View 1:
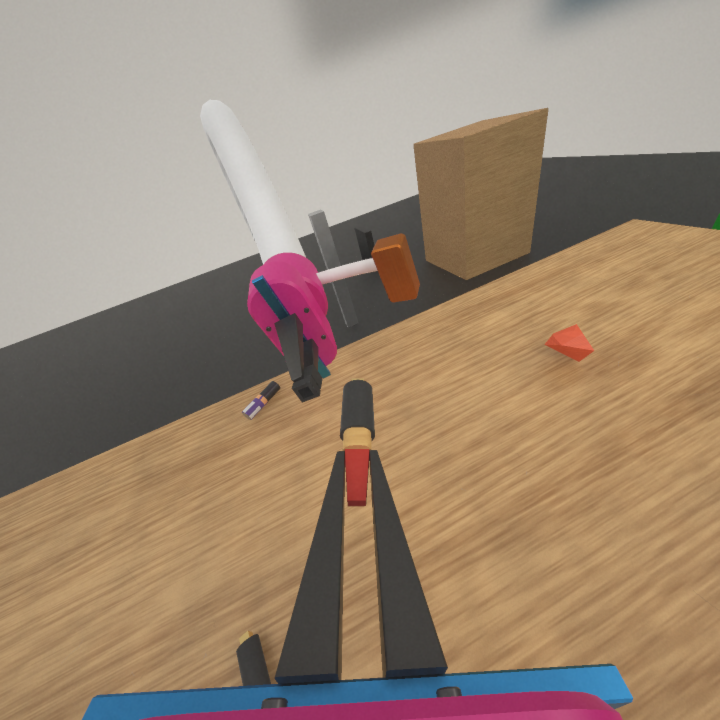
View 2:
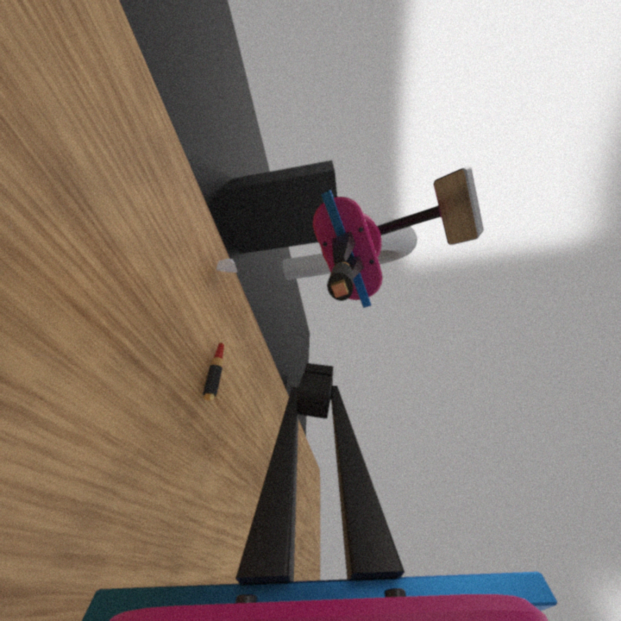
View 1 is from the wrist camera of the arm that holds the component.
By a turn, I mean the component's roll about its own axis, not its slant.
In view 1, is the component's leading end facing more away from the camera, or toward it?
away
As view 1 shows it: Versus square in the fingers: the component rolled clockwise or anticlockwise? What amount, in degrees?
0°
